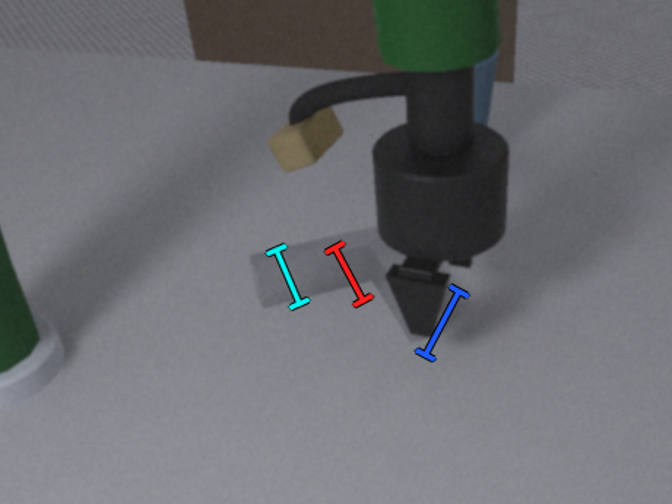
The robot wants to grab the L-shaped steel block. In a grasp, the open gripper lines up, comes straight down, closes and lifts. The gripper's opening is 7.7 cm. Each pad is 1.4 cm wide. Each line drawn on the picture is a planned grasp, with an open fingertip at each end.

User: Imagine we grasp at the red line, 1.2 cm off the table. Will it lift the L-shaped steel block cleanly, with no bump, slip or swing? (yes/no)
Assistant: yes
